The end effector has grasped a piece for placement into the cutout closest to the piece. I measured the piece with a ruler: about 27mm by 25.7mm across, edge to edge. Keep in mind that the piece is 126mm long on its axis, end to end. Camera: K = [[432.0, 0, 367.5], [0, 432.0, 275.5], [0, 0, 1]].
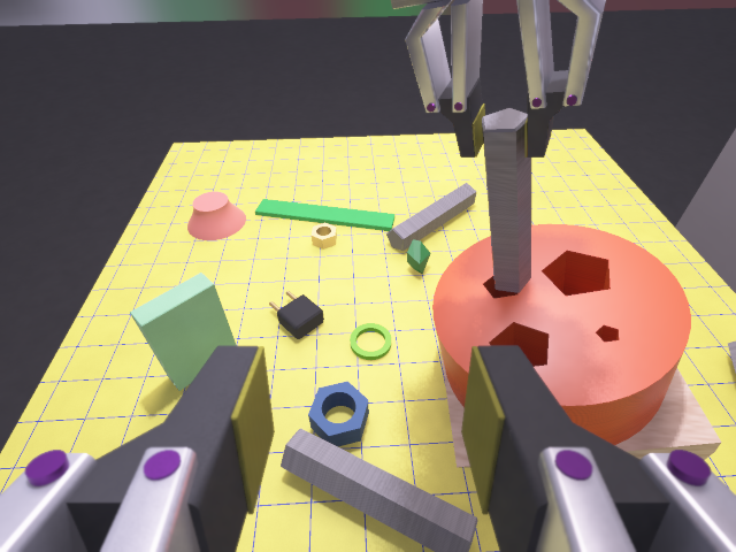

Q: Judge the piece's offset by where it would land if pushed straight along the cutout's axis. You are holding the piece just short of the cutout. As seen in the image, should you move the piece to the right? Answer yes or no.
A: No

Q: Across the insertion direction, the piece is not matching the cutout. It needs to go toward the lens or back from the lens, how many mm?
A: Toward the lens, 2.8 mm.

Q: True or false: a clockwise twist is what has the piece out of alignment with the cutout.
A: True

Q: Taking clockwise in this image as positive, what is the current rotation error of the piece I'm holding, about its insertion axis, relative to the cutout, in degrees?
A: +24.4°
